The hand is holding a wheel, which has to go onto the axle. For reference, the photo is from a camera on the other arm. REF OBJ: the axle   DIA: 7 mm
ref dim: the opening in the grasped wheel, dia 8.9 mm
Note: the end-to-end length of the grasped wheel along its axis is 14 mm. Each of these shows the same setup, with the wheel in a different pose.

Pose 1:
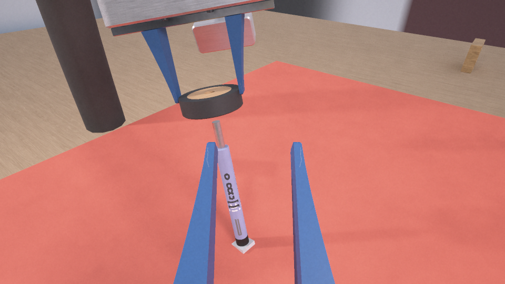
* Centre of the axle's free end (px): (215, 121)
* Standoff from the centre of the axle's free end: 11.3 mm

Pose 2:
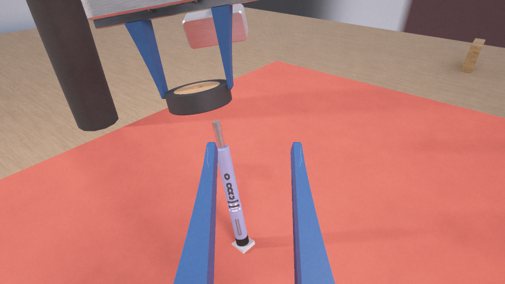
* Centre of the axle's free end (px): (215, 121)
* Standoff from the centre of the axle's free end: 18.3 mm

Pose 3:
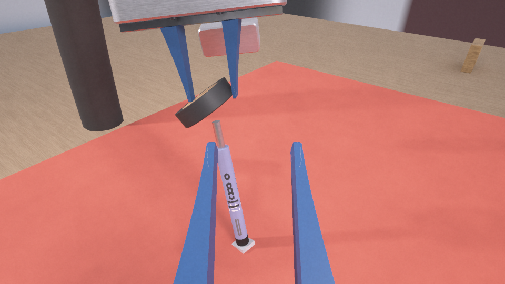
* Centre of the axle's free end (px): (215, 121)
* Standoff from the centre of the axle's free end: 11.3 mm

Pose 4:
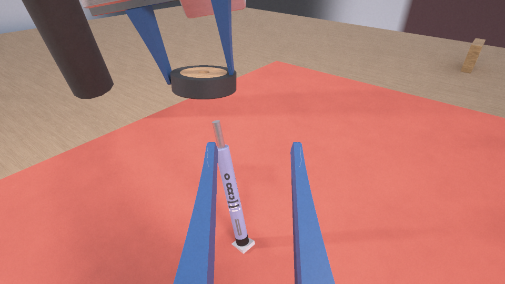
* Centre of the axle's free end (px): (215, 121)
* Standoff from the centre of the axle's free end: 28.9 mm
